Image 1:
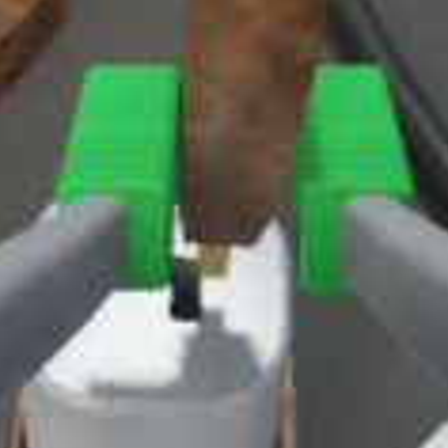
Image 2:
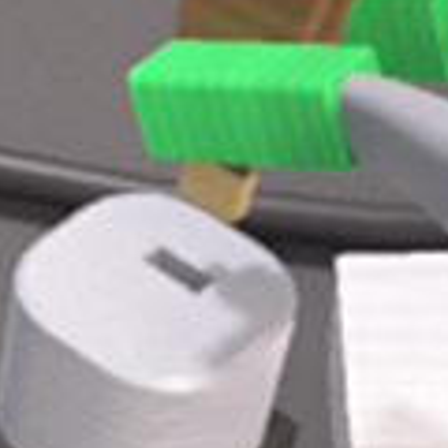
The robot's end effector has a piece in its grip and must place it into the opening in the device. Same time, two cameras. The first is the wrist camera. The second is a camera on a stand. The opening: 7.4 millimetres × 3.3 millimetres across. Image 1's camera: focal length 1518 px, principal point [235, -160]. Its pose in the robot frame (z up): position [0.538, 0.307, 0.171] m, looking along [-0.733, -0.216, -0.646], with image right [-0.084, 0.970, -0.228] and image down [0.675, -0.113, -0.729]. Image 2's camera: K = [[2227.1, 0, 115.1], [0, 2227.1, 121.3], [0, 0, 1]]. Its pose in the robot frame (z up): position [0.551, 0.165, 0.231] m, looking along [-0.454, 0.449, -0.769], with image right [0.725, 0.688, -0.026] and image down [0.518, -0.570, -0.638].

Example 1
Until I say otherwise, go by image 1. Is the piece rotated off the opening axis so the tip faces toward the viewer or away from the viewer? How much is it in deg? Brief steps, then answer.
Tip at [212, 248]
30 mm back along its center line: [246, 41]
If it were straight, that would be at [224, 38]
The difference has a component of 1.3 px toward the viewer
At about 9.4 px/mm, that's 1.3 / 9.4 = 0.1 mm
Its rear end leans asin(0.1 / 30) = 0° that way
Final answer: 0°
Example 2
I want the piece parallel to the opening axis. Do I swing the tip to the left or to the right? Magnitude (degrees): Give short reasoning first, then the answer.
Tip at [212, 248]
30 mm back along its center line: [246, 41]
If it were straight, that would be at [224, 38]
The difference has a component of 21.7 px to the right
At about 12.32 px/mm, that's 21.7 / 12.32 = 1.8 mm
Its rear end leans asin(1.8 / 30) = 3° that way, so its tip points to the left
Final answer: Right, 3°
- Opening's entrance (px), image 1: [185, 288]
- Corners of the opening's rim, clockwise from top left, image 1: [170, 254], [203, 256], [201, 322], [167, 321]
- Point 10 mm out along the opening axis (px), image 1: [188, 229]
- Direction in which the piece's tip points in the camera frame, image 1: [-0.10, 0.74, 0.67]
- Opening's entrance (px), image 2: [178, 269]
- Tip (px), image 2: [211, 203]
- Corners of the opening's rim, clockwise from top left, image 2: [140, 259], [160, 244], [216, 280], [197, 295]
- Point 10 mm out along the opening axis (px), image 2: [194, 196]
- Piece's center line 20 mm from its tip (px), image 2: [254, 42]
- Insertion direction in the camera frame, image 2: [-0.15, 0.78, 0.61]
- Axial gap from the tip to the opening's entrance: 8.2 mm
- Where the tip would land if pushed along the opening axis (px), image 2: [197, 263]
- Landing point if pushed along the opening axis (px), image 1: [209, 295]
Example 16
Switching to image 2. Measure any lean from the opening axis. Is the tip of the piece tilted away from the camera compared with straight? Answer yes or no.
no
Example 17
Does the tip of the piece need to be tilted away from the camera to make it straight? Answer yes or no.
yes
